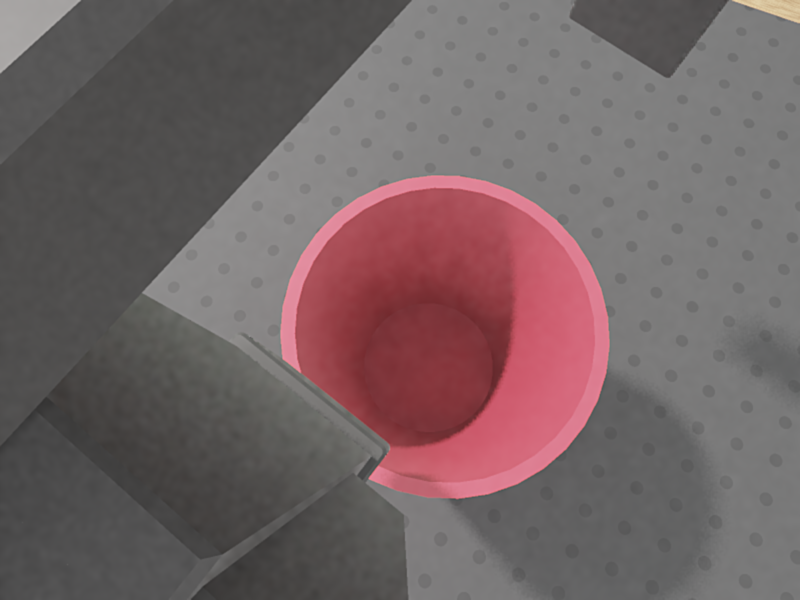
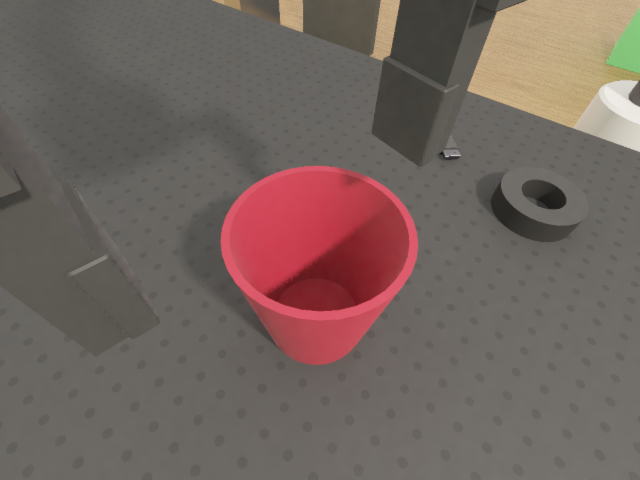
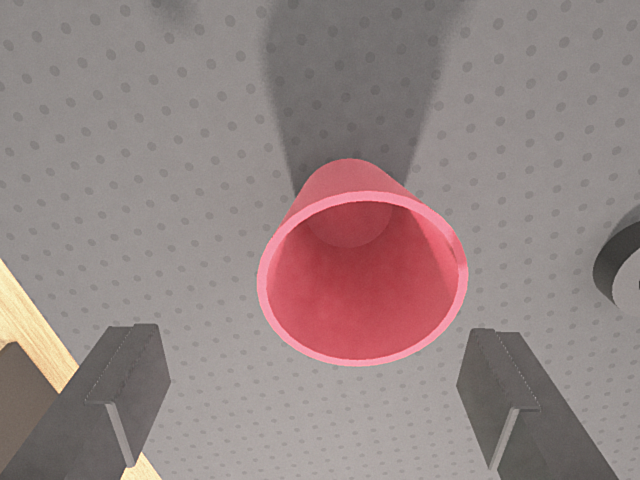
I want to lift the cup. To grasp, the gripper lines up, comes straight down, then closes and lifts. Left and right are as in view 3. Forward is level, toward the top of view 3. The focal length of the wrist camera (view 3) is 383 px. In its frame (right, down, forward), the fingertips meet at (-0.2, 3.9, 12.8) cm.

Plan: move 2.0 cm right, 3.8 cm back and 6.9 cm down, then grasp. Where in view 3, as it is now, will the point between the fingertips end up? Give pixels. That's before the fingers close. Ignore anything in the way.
(353, 315)

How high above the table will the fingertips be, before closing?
4.7 cm

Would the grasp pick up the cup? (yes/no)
no
